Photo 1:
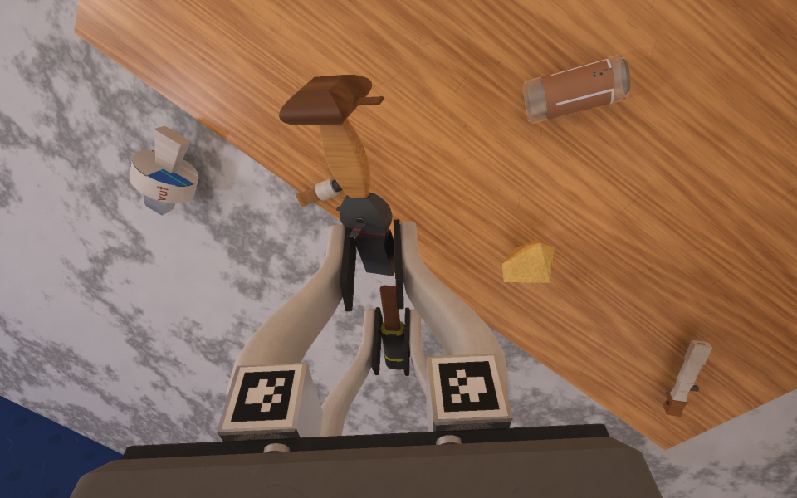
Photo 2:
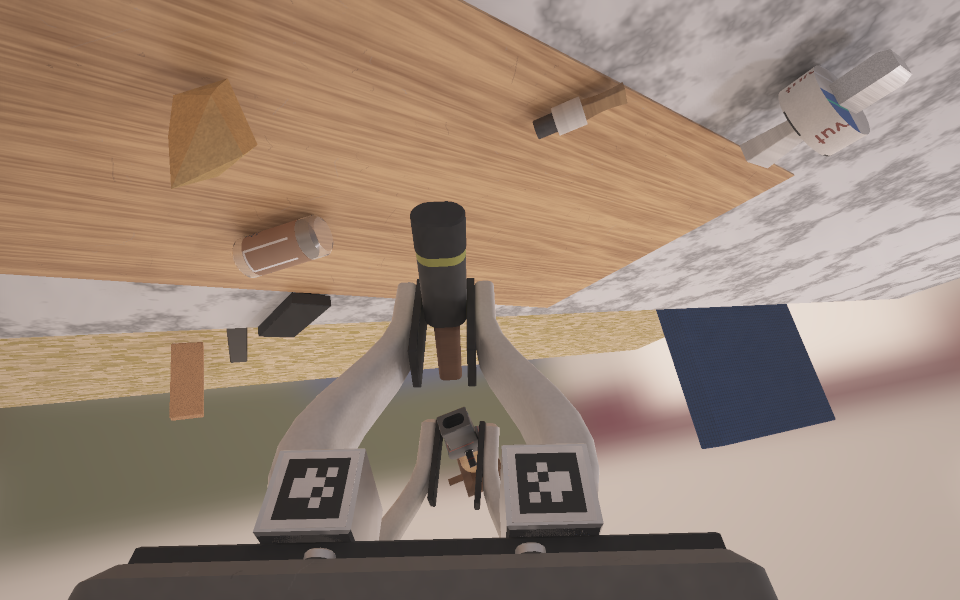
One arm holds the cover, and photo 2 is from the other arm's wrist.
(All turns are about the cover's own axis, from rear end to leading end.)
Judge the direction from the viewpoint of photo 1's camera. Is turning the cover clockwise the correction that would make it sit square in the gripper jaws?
no
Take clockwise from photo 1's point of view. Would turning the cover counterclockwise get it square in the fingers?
yes
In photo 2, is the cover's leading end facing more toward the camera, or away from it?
toward
